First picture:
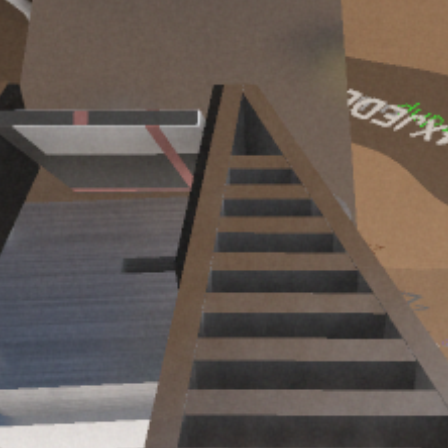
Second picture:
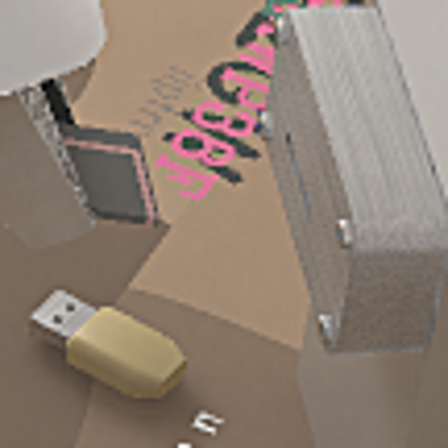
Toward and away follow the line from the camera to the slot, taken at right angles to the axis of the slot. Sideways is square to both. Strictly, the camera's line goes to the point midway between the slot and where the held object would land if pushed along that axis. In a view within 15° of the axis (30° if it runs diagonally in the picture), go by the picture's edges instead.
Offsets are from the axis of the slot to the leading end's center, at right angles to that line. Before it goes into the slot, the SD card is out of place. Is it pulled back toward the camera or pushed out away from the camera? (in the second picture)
Pulled back
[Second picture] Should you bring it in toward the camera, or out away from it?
Out away from it
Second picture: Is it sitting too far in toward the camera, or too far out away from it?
Too far in toward the camera
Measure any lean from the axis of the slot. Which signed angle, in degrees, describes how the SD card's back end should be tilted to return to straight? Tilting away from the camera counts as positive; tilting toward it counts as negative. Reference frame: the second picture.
+11.1°
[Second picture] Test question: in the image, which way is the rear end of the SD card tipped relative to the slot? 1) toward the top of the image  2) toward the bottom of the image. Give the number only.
1
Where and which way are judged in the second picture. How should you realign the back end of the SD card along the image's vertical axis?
Tilt it down
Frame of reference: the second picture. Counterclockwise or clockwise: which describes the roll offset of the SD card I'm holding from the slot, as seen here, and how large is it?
Clockwise, 3.1°.
